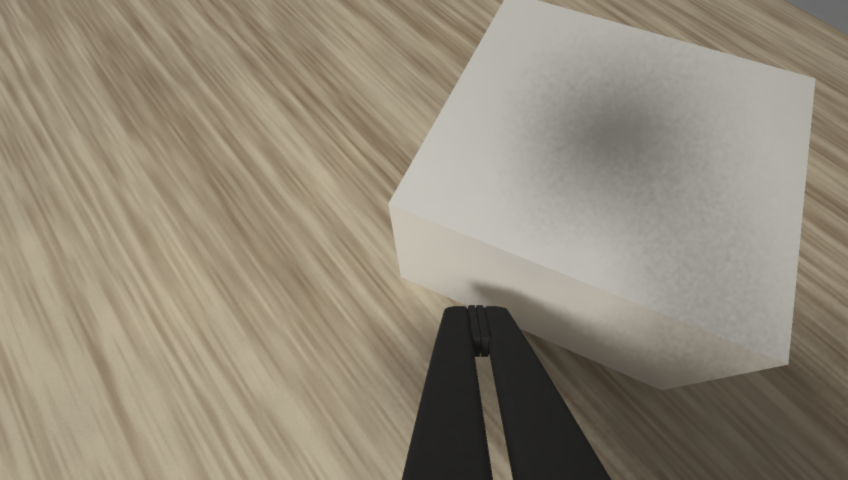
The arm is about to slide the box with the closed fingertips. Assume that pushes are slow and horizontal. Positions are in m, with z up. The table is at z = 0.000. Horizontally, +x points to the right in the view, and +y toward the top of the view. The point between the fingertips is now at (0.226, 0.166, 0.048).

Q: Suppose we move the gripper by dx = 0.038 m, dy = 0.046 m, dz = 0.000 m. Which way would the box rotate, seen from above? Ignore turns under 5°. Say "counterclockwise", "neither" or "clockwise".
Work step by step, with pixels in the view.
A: The push goes from (475, 313) to (580, 181).
In the view, it goes mostly up.
The center of mass is at (584, 189). Projected to the push's height, it's at (600, 163).
The push's line passes through the center of mass.
Pushing up, through the center of mass, slides it with almost no turn.
Answer: neither

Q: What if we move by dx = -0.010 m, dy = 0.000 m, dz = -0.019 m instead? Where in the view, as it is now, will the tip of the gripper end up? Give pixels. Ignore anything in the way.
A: (440, 328)

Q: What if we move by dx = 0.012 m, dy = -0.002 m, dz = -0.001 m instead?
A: (514, 319)

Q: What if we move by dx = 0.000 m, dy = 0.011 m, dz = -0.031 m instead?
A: (465, 306)
